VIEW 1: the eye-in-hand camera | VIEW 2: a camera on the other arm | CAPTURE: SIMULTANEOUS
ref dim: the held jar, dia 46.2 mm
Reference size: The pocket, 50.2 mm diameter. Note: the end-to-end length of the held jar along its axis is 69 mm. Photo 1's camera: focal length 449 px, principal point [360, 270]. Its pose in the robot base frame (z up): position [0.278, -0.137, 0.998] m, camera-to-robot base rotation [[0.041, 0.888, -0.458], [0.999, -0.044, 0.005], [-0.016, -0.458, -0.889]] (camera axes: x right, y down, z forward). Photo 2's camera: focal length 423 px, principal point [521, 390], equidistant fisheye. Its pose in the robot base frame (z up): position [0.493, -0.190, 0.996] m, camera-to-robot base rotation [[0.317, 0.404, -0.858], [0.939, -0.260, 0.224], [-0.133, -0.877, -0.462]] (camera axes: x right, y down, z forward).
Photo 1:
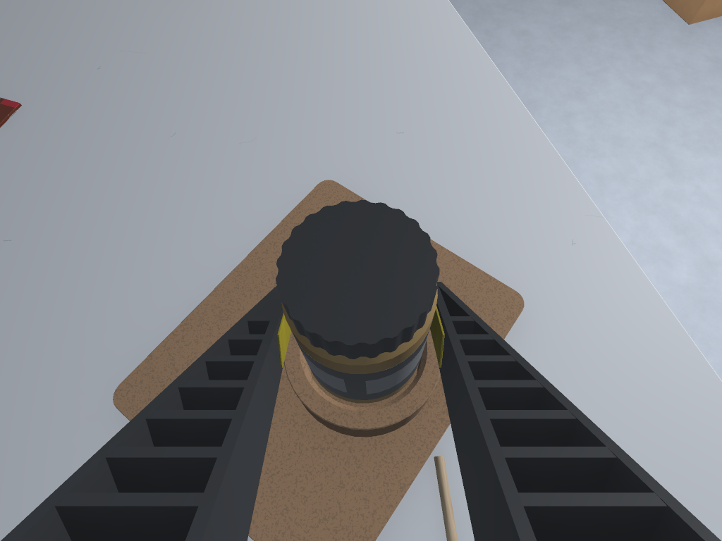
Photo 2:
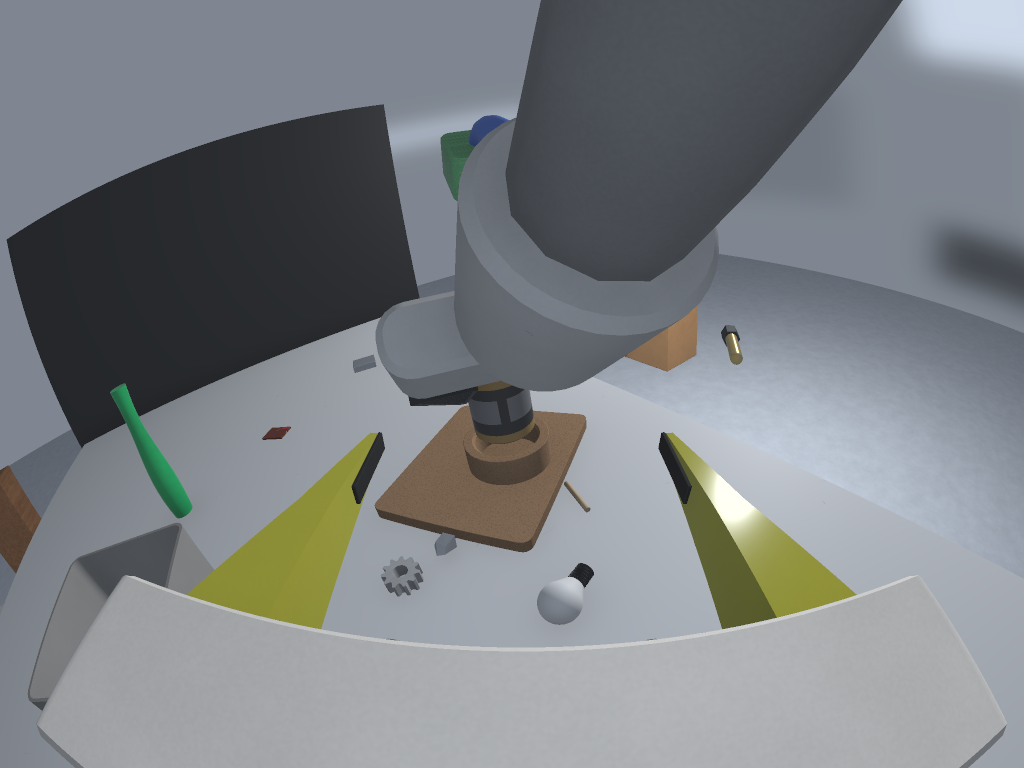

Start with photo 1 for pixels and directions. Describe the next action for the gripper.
Move the held jar 3.0 mm farther from the camera. Then push it straight in.
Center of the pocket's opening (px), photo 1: [363, 345]
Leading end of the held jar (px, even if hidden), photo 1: [363, 346]
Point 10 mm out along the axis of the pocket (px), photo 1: [363, 337]
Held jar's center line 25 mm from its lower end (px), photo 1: [362, 324]
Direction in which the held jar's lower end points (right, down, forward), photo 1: [0.03, 0.46, 0.89]
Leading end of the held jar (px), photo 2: [505, 428]
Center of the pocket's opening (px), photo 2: [505, 435]
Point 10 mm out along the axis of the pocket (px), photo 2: [503, 424]
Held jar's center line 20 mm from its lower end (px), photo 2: [500, 405]
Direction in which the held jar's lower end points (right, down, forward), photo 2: [0.15, 0.87, 0.46]
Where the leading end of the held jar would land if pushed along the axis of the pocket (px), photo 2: [507, 437]
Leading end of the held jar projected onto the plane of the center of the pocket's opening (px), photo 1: [364, 352]

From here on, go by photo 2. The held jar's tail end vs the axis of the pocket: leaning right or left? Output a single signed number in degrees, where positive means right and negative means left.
-1
